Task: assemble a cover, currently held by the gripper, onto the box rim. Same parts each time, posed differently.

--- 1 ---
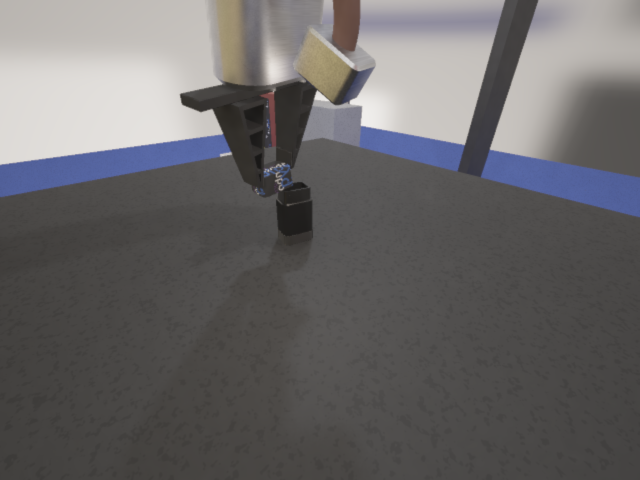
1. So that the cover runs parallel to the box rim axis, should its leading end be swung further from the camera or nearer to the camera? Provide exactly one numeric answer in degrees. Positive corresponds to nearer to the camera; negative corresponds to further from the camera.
5
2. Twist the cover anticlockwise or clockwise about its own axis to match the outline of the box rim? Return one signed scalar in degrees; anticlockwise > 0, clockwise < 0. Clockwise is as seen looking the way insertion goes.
-10
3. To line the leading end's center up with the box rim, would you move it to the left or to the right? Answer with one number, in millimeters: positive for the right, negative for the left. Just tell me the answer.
18.2
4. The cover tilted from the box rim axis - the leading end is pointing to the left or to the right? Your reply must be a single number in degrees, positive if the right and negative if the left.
8

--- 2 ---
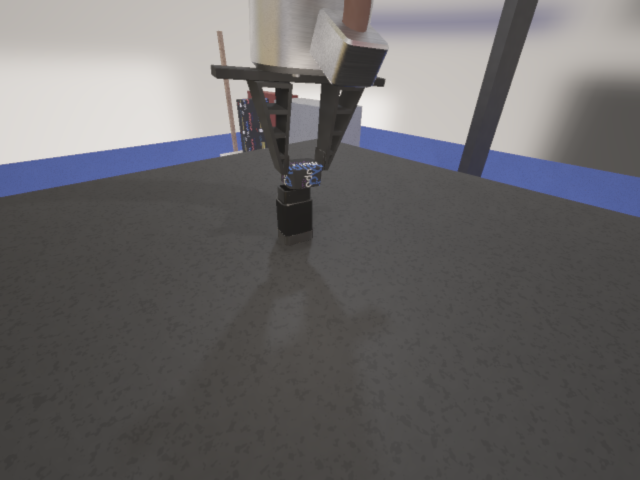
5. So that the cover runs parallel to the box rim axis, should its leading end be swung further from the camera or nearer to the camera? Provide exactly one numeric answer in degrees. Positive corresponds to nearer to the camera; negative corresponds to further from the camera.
4
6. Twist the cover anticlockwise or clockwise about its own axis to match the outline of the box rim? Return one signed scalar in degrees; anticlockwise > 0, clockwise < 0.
0
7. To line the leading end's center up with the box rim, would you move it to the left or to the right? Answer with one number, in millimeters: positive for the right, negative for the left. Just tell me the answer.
-6.1
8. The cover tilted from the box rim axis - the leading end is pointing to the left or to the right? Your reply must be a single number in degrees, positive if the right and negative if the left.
-5

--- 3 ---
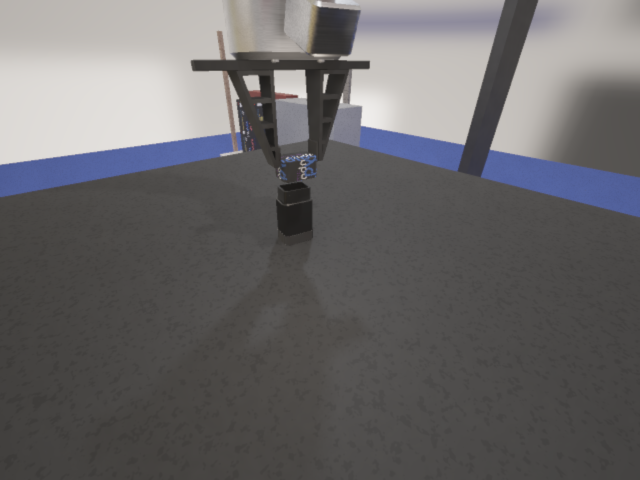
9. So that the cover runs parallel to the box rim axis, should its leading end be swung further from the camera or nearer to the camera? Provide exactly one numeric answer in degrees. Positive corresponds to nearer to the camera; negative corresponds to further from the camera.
1
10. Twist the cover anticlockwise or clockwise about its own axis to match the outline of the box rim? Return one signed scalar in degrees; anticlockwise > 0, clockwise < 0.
0
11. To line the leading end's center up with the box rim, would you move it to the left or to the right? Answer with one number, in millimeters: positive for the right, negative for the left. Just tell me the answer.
-2.4
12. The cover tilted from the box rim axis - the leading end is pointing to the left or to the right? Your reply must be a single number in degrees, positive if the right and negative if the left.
2

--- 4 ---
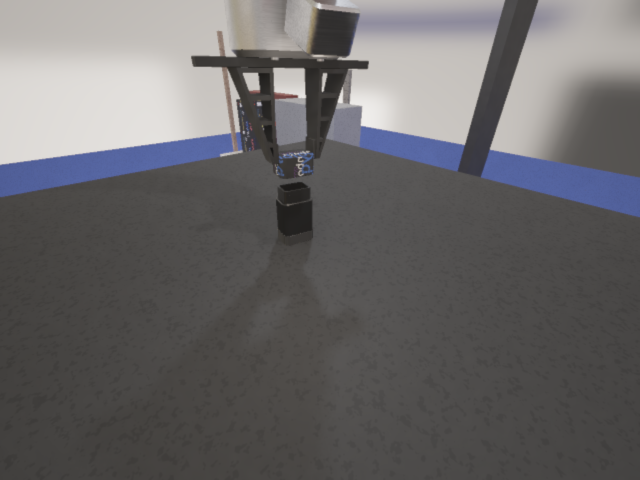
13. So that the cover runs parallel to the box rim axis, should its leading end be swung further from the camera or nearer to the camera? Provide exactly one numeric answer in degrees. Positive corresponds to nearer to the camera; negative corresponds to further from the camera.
0
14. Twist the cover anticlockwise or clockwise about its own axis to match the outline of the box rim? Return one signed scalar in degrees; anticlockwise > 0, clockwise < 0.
0
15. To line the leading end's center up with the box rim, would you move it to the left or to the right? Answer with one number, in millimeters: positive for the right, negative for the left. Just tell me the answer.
0.0
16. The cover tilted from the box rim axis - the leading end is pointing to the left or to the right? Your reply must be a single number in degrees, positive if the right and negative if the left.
0

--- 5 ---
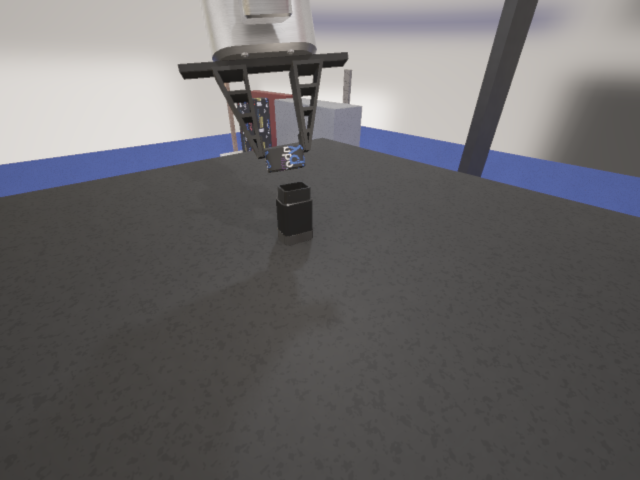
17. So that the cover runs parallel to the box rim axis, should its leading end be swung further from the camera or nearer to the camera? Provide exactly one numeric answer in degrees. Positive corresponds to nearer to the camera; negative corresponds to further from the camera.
-21
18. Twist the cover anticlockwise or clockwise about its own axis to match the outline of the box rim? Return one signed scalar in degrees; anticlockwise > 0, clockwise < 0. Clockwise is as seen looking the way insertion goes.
14
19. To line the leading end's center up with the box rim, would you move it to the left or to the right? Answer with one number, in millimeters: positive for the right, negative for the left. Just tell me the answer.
5.7
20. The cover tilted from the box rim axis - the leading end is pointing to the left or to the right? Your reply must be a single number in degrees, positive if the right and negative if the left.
8

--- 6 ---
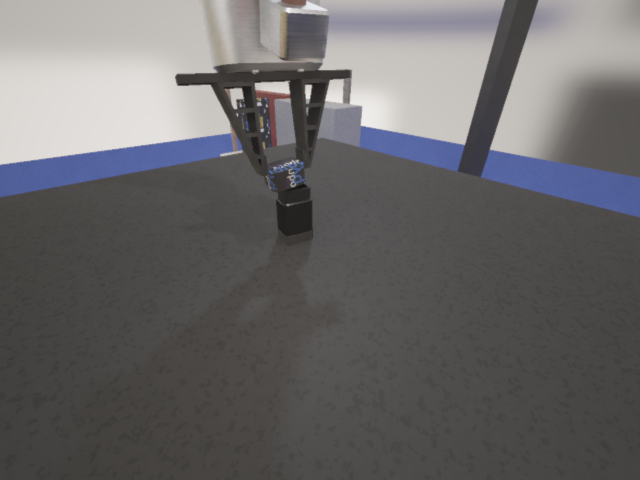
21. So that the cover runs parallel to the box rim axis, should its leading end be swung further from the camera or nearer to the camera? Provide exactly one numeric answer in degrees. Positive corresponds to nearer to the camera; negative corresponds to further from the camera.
6
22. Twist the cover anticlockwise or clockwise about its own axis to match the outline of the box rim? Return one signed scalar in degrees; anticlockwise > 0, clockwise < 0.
-3
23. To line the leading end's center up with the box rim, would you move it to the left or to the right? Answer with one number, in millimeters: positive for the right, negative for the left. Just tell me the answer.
7.0
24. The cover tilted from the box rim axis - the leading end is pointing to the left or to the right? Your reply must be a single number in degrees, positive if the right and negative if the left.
6

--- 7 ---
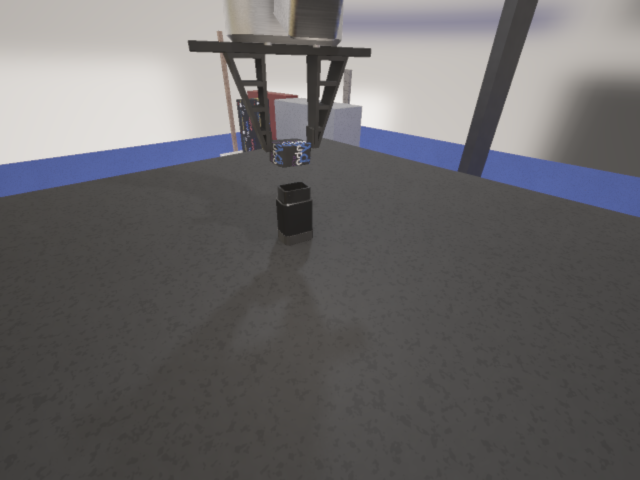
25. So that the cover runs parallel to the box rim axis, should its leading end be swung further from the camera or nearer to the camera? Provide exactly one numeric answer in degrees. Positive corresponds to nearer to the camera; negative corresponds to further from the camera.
0
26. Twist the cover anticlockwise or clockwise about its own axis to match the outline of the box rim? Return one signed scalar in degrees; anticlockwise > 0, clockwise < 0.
-8
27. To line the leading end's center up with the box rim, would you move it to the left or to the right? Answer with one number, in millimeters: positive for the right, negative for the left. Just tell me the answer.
2.6
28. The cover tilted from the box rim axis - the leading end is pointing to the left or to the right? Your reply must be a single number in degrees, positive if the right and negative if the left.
-4

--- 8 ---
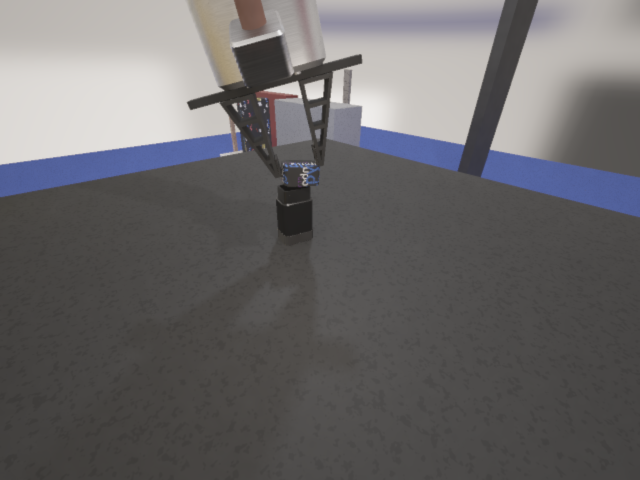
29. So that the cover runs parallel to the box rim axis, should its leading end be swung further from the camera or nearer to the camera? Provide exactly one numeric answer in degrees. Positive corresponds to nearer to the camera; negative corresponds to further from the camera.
-1
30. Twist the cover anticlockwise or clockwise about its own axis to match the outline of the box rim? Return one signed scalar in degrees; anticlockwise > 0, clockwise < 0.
12
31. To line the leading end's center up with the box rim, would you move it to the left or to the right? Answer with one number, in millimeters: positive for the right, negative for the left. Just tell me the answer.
-5.5
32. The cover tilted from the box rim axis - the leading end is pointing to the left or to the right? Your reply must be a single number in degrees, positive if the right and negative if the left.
-3
